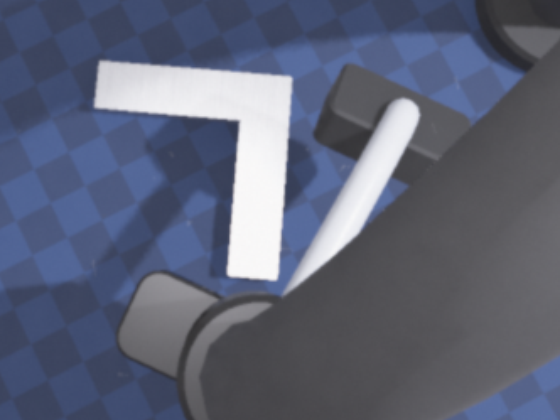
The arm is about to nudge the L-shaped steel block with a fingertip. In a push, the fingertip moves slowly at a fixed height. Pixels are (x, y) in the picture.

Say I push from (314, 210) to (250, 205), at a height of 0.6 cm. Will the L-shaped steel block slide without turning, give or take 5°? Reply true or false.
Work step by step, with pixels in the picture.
In the picture, it goes mostly left.
The center of mass is at (221, 140).
The push's line passes below the center of mass.
Pushing left, below the center of mass, turns it clockwise.
Answer: false
